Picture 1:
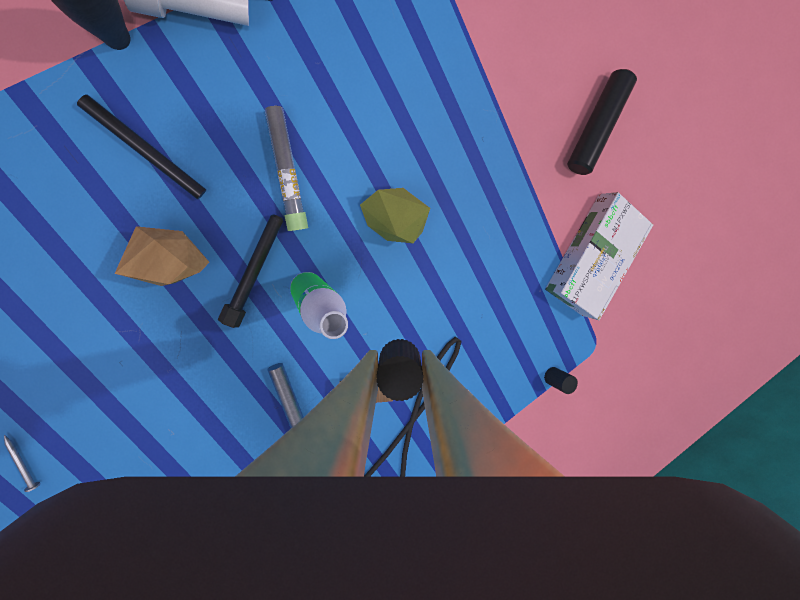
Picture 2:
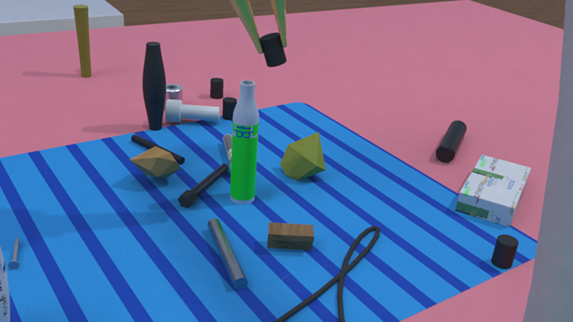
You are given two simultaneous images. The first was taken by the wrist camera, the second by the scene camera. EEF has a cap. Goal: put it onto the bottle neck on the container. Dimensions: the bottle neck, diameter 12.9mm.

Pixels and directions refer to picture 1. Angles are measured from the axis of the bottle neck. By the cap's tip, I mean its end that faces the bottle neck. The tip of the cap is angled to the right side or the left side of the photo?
It is angled to the right side.
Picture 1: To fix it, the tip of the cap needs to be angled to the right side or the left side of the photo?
It needs to be angled to the left side.
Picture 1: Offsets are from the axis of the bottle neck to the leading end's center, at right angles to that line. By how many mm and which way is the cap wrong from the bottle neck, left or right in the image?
23.4 mm right
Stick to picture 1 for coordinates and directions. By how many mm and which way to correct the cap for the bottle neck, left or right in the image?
23.4 mm left
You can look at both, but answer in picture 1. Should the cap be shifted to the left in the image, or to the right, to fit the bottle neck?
It should be shifted to the left.
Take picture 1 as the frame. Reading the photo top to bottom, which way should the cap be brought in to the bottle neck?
Toward the top
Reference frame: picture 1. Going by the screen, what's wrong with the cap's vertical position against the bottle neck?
It's low
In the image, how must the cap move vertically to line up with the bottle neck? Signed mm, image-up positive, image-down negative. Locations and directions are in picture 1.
+10.9 mm
